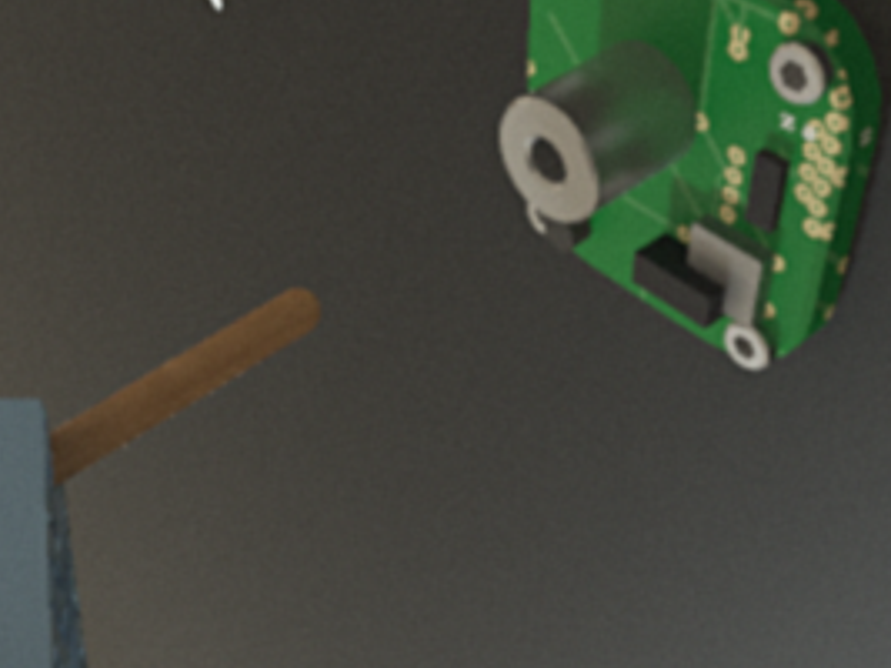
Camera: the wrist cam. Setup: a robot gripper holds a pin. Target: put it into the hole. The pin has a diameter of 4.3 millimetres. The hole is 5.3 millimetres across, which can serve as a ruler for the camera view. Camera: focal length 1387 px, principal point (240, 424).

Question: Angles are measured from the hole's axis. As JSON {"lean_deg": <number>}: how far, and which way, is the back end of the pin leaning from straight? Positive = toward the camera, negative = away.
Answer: {"lean_deg": 3}
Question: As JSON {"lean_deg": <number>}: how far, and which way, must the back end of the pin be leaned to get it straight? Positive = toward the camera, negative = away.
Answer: {"lean_deg": -3}
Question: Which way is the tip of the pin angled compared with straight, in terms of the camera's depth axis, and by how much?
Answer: Away from the camera, 3°
